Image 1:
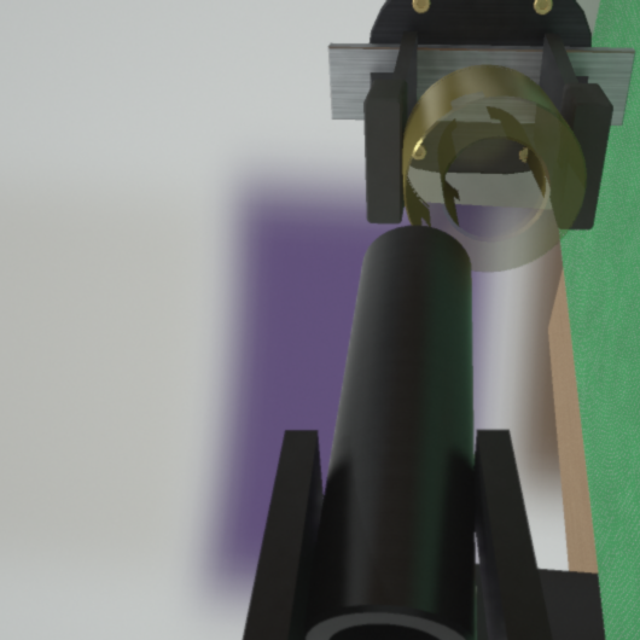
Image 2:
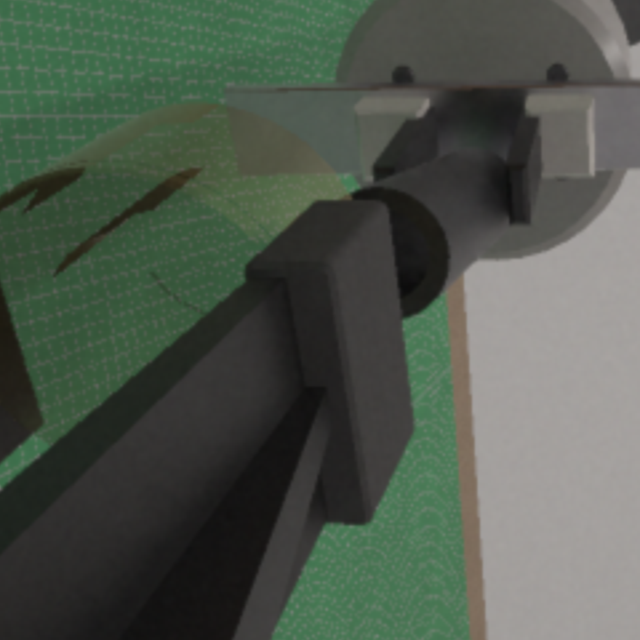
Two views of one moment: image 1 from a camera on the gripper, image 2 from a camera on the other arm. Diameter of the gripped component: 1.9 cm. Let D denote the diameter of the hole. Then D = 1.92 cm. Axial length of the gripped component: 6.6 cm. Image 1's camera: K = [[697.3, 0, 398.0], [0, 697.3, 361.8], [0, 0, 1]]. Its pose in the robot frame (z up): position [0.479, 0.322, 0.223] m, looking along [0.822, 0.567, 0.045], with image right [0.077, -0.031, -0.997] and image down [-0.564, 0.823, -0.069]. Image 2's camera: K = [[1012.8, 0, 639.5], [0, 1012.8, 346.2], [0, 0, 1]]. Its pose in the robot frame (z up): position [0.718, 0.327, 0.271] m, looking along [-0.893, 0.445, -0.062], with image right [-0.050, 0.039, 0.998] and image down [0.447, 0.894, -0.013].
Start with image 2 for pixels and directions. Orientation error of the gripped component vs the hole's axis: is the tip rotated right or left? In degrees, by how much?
left, 3.9 deg
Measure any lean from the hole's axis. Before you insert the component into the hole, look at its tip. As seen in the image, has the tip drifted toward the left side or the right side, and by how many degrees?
The left side, 3.9 degrees
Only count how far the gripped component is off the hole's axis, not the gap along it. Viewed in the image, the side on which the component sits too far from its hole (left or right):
Right
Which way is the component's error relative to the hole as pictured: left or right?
Right
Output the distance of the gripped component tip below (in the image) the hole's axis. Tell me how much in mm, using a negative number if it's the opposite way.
8.1
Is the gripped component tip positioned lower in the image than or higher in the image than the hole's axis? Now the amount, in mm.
lower, 8.1 mm
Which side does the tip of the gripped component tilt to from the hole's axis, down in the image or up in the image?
up
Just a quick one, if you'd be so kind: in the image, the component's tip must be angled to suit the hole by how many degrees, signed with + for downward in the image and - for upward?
+10.7°
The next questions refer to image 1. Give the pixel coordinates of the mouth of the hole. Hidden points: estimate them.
(494,191)
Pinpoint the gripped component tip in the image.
(416,271)
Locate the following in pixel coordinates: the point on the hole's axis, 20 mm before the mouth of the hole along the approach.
(509,236)
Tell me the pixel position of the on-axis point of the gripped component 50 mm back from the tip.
(397,521)
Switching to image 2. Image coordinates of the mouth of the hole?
(224,243)
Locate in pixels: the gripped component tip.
(382,255)
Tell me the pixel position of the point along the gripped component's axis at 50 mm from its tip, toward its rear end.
(458,206)
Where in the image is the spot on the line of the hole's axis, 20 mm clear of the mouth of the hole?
(273,192)
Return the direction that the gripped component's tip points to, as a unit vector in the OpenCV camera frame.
[-0.04, 0.27, -0.96]
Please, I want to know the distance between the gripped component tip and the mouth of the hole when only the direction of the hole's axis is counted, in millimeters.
16.3 mm
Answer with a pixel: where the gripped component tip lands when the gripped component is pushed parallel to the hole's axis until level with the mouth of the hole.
(356,303)
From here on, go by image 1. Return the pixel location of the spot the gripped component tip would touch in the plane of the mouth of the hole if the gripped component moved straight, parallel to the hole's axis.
(414,232)
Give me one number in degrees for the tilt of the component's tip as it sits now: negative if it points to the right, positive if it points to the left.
-6.0°
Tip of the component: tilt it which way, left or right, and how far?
6.0° to the left
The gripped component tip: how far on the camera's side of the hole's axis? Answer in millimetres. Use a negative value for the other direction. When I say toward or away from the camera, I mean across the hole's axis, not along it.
-5.0
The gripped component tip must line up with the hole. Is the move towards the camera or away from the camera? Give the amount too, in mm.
towards, 5.0 mm
